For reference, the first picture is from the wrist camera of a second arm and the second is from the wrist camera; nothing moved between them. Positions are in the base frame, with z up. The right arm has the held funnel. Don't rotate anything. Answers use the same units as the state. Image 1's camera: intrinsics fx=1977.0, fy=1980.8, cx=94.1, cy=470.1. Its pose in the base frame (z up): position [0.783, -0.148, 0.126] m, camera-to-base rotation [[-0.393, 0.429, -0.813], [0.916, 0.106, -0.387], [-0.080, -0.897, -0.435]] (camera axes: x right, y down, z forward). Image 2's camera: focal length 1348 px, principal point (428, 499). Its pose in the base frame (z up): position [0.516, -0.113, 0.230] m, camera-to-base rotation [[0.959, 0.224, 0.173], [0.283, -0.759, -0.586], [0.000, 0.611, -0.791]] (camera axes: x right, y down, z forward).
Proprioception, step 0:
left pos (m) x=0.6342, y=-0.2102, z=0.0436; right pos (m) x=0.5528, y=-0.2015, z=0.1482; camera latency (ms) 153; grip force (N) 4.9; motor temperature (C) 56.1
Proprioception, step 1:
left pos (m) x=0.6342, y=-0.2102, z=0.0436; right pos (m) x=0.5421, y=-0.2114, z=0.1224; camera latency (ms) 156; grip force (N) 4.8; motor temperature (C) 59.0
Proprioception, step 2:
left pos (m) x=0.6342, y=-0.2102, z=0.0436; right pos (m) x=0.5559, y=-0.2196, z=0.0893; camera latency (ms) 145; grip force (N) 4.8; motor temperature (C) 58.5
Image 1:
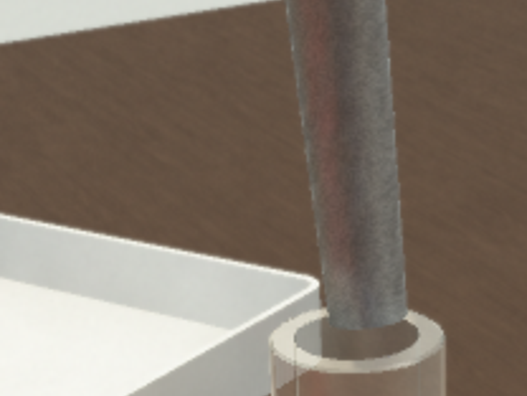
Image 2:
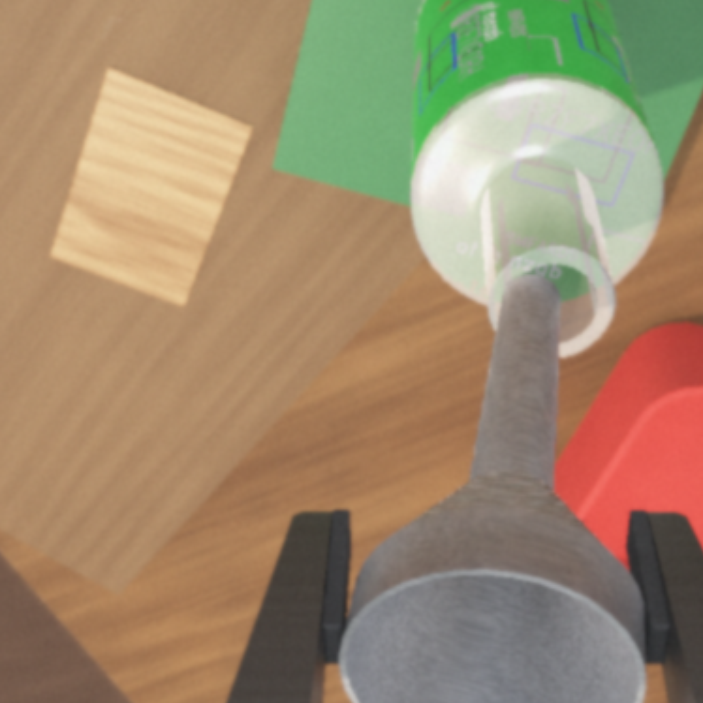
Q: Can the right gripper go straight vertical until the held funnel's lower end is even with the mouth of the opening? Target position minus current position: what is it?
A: x=0.0000, y=0.0000, z=-0.0008
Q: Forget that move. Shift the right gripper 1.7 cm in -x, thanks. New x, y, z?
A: x=0.5389, y=-0.2196, z=0.0893
